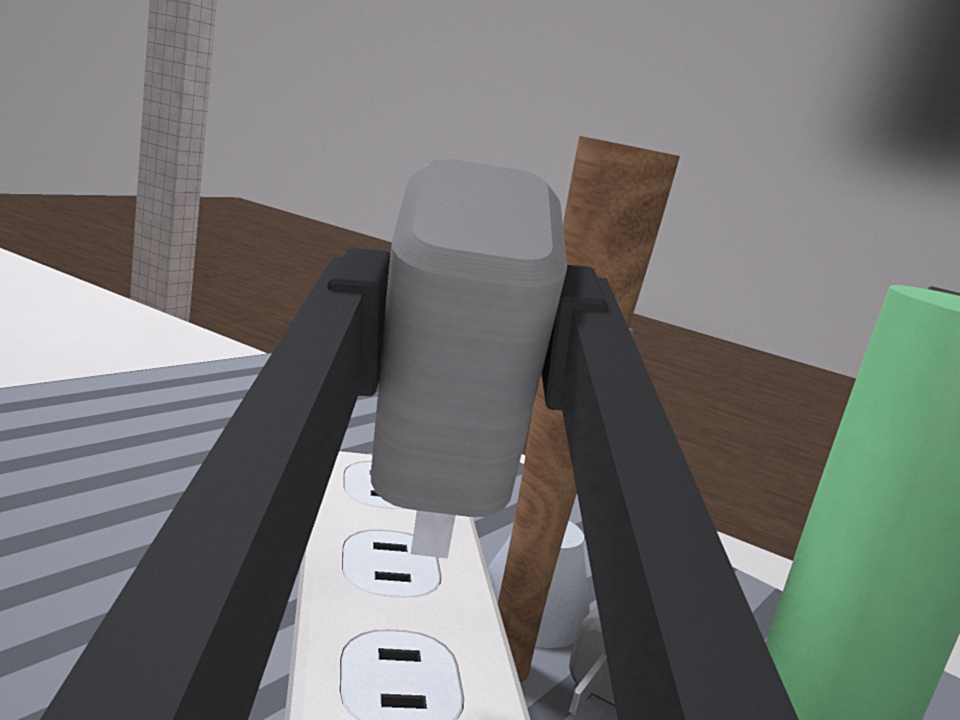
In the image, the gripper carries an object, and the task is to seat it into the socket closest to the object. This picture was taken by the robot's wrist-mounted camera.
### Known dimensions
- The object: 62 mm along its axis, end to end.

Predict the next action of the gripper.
Tilt the object's tail end 20° away from the camera, pivoting on its leading end. Roll it 8° counterclockwise, as seen from its tail end. Move the object 0.6 mm away from the camera. Then slide it straight in.

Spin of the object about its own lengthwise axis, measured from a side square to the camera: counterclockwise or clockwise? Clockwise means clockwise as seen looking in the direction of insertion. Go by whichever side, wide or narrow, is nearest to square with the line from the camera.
counterclockwise

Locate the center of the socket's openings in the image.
(401, 677)

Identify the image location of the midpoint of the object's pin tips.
(432, 526)

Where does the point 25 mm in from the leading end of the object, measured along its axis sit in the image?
(450, 418)

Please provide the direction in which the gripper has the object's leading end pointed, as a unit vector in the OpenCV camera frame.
[-0.15, 0.79, 0.59]

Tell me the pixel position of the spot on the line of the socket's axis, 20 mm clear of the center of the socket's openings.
(419, 585)

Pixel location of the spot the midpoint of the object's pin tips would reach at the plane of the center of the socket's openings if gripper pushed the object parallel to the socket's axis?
(402, 679)
